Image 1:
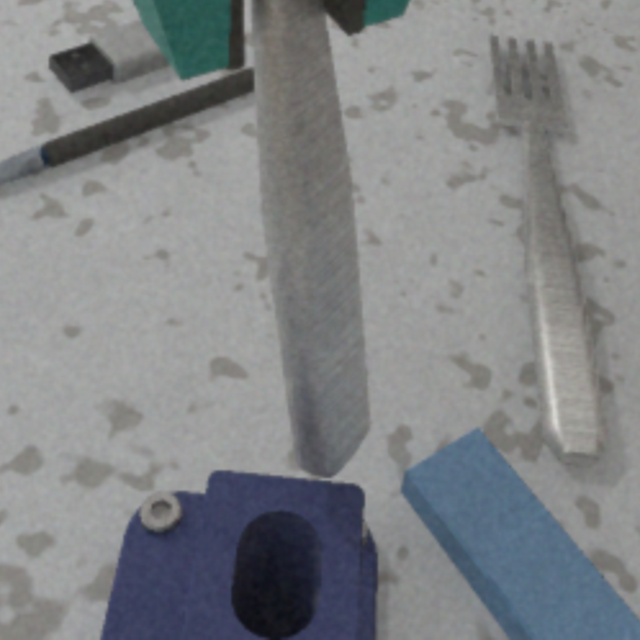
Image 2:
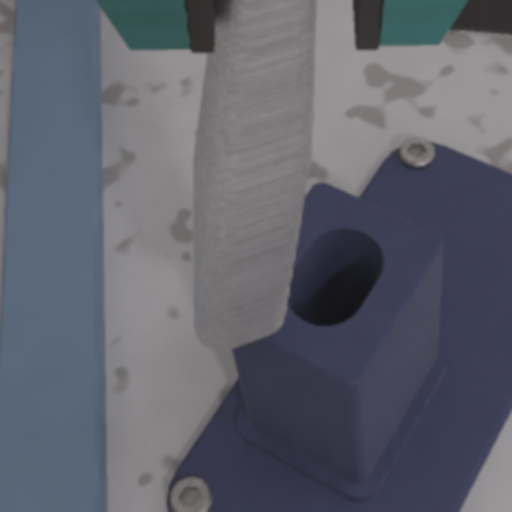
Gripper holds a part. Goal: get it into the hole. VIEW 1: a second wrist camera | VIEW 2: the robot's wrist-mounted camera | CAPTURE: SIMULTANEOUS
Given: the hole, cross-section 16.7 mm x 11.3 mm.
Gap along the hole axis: 0.0033 m
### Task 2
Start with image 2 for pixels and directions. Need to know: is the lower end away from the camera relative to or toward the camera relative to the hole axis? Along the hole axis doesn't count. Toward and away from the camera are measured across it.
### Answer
Toward
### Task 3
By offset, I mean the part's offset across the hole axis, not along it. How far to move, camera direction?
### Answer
8.0 mm away from the camera.
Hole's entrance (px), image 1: (277, 572)
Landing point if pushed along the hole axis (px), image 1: (332, 469)
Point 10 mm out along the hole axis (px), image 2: (331, 238)
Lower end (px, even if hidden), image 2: (239, 329)
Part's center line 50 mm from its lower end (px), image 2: (254, 143)
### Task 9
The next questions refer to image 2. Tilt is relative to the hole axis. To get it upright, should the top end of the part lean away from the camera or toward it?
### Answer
away
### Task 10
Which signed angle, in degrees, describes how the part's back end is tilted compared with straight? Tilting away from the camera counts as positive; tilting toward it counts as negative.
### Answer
-8°
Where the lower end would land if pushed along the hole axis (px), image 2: (241, 341)
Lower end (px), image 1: (334, 455)
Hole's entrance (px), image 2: (335, 275)
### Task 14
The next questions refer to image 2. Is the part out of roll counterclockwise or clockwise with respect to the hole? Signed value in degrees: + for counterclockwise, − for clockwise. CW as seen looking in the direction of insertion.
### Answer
-36
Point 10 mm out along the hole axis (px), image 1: (284, 529)
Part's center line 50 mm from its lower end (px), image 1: (306, 185)
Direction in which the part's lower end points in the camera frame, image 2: [-0.07, 0.52, 0.85]
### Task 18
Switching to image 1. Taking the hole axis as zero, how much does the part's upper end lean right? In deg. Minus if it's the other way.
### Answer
-10
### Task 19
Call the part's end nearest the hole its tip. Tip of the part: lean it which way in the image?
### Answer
Left
